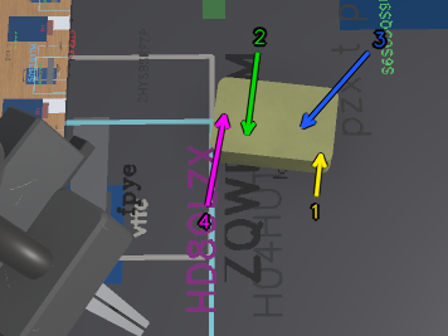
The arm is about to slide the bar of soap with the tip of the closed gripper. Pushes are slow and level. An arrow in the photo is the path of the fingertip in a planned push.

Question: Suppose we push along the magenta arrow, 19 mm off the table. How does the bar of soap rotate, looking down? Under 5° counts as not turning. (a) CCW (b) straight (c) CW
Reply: c
